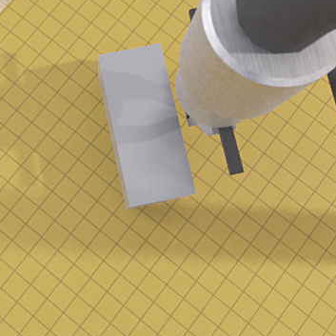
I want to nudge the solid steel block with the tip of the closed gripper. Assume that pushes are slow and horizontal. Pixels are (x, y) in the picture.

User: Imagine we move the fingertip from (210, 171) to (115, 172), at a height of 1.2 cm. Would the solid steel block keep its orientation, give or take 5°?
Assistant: No
